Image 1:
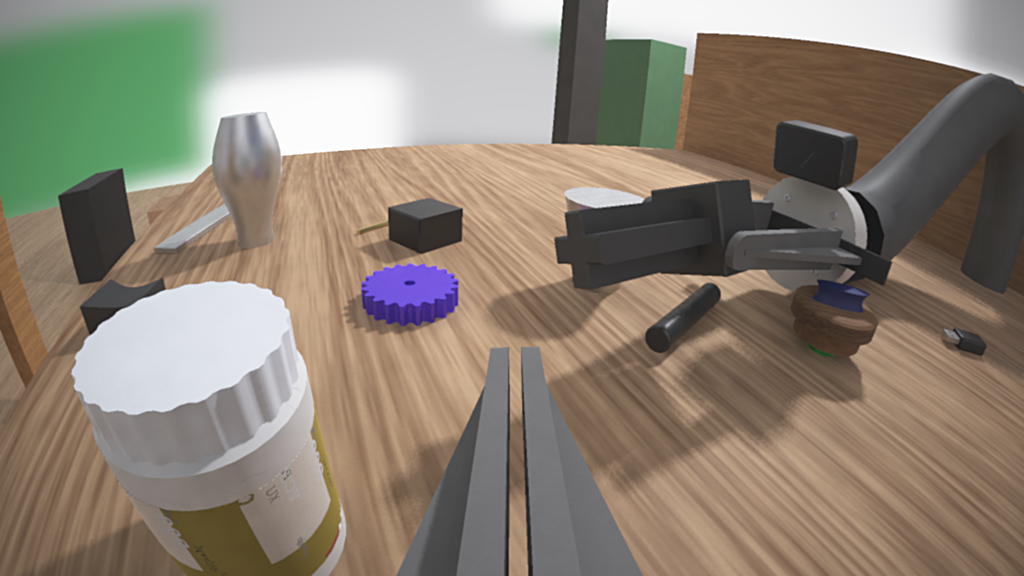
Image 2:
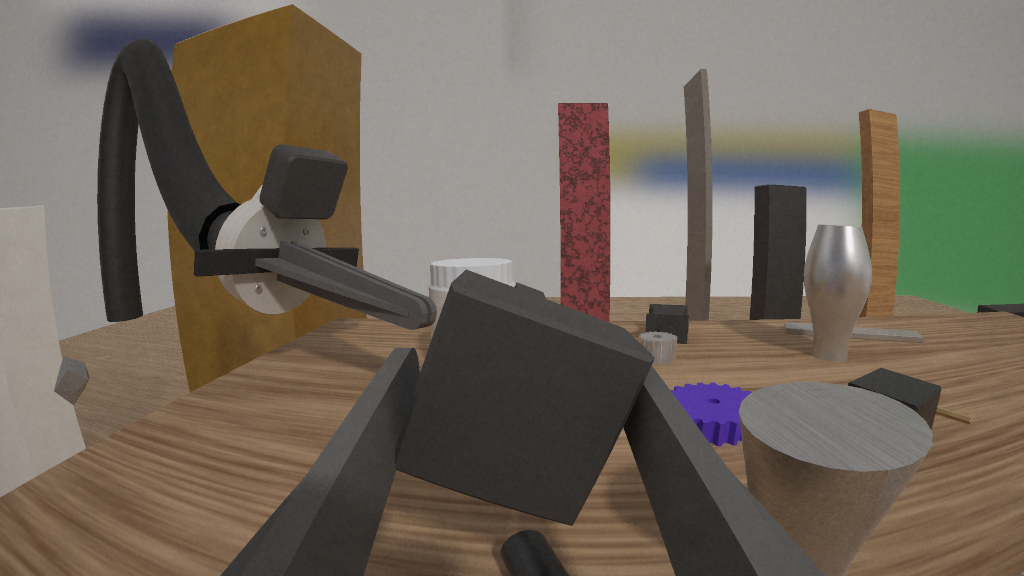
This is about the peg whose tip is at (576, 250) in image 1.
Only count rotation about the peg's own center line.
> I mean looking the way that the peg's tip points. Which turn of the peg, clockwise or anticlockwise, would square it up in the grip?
anticlockwise
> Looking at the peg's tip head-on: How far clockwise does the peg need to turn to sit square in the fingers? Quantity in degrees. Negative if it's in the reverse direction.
21.5
